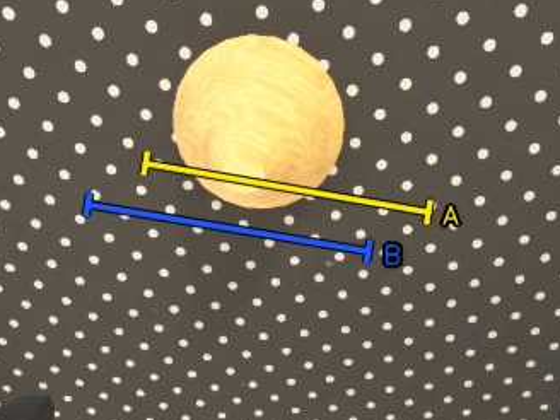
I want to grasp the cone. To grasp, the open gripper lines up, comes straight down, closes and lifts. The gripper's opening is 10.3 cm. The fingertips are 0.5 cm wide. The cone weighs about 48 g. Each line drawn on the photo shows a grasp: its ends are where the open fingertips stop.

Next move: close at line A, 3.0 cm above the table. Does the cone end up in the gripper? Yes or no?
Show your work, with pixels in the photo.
Open fingertips: (145, 163) and (428, 212)
Way in: clear.
The fingers overlap it by 2.0 cm from their tips.
They meet a corner or a slope.
That's too steep for friction to hold.
Answer: No
